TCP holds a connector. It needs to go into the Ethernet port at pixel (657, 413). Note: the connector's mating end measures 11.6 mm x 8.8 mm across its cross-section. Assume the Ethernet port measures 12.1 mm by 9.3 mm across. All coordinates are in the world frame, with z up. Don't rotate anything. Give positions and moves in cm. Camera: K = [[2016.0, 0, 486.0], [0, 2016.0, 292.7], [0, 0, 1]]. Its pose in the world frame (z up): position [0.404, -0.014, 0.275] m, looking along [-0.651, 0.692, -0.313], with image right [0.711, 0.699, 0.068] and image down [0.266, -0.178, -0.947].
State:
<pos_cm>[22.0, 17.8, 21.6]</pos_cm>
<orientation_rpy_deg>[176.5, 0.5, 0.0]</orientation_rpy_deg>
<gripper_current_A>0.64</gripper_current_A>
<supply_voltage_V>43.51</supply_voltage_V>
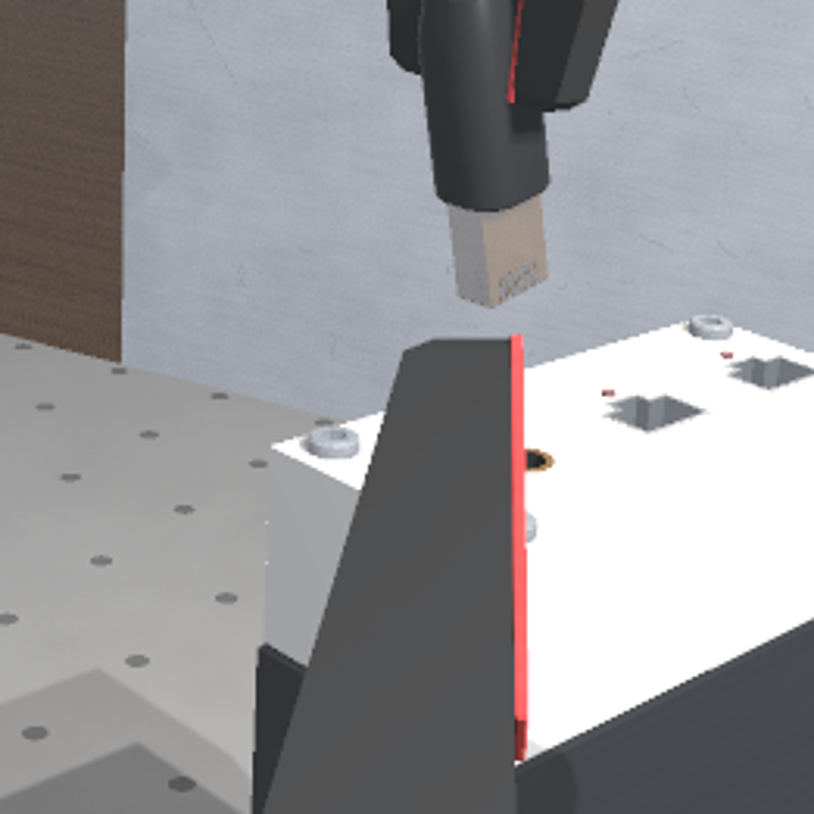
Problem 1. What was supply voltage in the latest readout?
43.51 V
